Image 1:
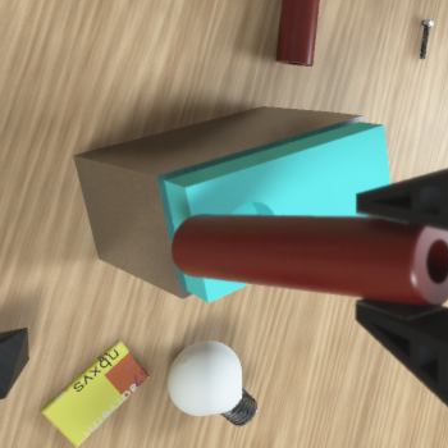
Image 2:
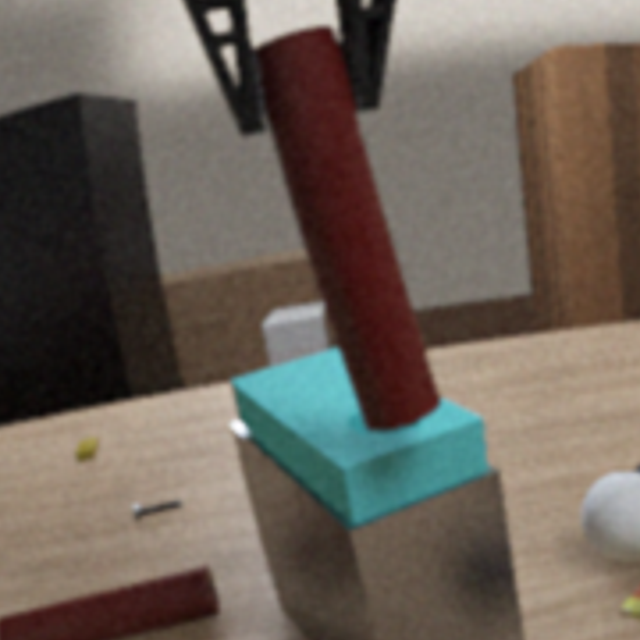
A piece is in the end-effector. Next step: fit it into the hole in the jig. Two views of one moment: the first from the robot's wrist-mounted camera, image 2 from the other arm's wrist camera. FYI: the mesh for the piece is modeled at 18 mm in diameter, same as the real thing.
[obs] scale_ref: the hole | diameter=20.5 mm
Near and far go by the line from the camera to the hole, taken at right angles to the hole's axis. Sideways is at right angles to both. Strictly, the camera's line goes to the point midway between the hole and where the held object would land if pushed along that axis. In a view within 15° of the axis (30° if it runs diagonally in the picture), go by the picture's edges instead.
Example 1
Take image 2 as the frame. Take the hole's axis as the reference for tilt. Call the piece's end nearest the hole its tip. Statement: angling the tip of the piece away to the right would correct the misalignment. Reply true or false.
false
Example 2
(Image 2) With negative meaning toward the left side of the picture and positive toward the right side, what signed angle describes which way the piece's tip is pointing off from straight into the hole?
+11°
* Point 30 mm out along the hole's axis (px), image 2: [372, 300]
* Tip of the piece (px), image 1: [200, 245]
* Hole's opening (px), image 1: [250, 232]
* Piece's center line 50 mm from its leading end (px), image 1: [321, 253]
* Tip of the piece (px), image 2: [403, 413]
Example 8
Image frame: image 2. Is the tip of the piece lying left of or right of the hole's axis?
Right
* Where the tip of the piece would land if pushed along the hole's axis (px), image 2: [408, 451]
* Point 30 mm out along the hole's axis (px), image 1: [306, 254]
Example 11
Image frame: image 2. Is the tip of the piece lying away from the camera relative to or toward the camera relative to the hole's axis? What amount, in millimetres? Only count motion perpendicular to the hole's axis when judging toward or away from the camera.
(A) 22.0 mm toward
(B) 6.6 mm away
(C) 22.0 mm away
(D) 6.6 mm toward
A
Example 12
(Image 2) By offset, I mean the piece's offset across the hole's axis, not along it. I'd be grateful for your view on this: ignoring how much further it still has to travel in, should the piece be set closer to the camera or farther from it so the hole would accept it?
farther
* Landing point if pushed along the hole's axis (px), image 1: [185, 238]
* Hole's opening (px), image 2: [387, 417]
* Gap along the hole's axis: 9.3 mm
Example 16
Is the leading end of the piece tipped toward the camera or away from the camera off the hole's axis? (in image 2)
Toward
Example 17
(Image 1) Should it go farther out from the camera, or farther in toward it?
Farther out from the camera, 20.3 mm.
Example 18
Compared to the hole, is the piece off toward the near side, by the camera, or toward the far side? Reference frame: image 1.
Toward the near side, 20.3 mm.
